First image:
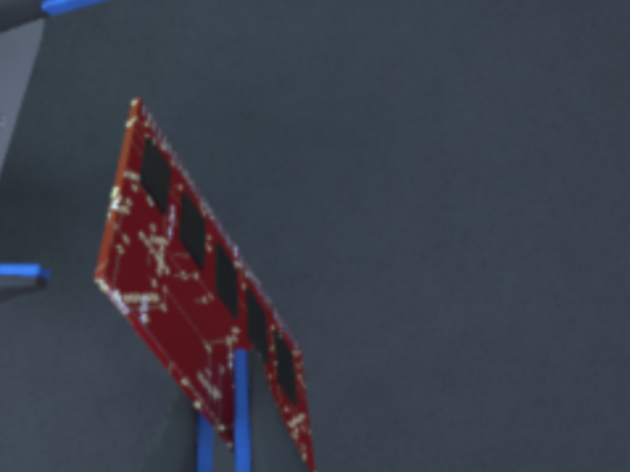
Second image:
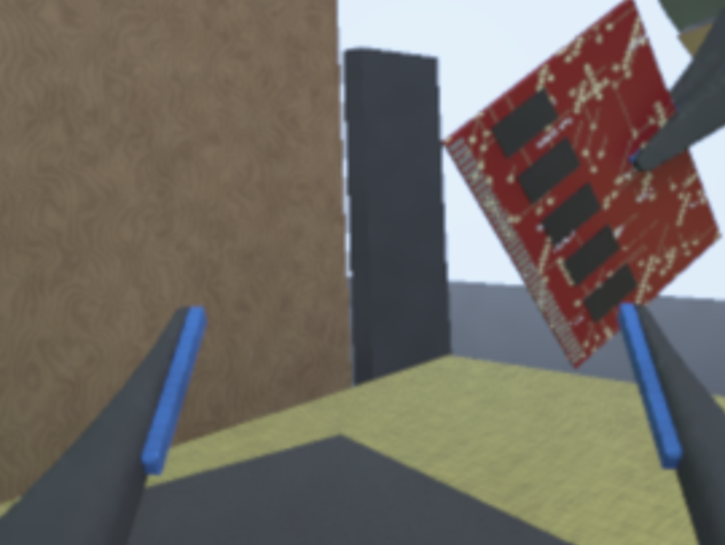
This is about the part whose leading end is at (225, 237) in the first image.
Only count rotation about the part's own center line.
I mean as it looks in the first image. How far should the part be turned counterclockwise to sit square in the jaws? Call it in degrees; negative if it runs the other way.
-27

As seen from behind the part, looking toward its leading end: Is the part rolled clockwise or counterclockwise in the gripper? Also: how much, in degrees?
27 deg counterclockwise

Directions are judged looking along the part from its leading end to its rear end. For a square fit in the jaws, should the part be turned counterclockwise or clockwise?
Counterclockwise

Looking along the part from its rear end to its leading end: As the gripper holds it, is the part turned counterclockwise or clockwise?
Counterclockwise
